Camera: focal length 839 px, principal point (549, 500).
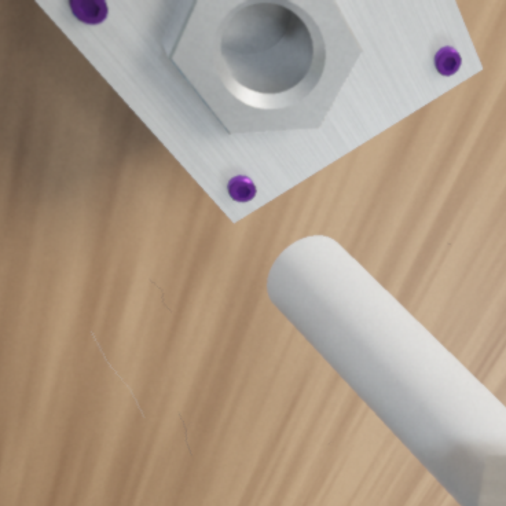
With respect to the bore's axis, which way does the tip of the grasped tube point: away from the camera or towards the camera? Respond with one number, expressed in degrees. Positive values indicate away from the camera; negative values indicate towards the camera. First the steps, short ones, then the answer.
If it were straight, the grasped tube would be seen about 42° from end-on
It's seen about 47° from end-on
Its tail end leans 47 - 42 = 5° away from the camera, so its tip points towards the camera
Final answer: -5

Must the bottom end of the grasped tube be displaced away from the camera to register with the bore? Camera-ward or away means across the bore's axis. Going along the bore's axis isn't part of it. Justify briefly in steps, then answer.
Tip at (307, 275), bore at (270, 55)
Gap along the axis ≈ 28.2 mm
Pushed straight in, it lands at (260, 172)
Its miss has a component of 103.3 px away from the camera
Scale that way ≈ 5.78 px/mm
Offset = 103.3 / 5.78 = 17.9 mm
Final answer: no

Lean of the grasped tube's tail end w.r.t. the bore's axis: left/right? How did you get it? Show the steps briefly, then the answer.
Tip at (307, 275)
30 mm back along its center line: (419, 390)
If it were straight, that would be at (368, 410)
The difference has a component of 54.1 px right
At about 6.95 px/mm, that's 54.1 / 6.95 = 7.8 mm
Its tail end leans asin(7.8 / 30) = 15° that way, so its tip points left
Final answer: right
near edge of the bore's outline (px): (250, 11)
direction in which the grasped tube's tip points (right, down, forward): [-0.66, -0.66, 0.36]
